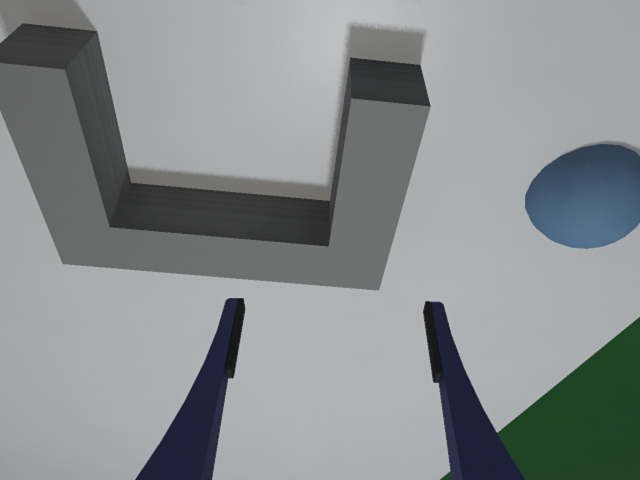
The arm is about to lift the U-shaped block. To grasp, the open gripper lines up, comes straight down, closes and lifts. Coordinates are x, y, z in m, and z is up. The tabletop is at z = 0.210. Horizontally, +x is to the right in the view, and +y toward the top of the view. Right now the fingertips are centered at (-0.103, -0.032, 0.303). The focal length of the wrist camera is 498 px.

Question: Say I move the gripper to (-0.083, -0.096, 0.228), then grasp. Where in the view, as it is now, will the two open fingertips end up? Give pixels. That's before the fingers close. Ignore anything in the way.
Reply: (329, 256) and (427, 258)

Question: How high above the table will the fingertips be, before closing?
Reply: 0.018 m

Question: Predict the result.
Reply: A finger hits the U-shaped block on the way in.

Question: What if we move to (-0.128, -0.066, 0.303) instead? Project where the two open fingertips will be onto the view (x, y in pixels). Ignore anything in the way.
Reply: (169, 374) and (316, 377)

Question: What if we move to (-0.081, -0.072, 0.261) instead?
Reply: (334, 278) and (454, 280)

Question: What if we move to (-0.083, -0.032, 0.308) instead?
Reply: (326, 324) and (513, 327)

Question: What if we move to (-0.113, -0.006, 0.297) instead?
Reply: (186, 203) and (388, 205)

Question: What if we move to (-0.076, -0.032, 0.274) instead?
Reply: (354, 222) and (508, 224)
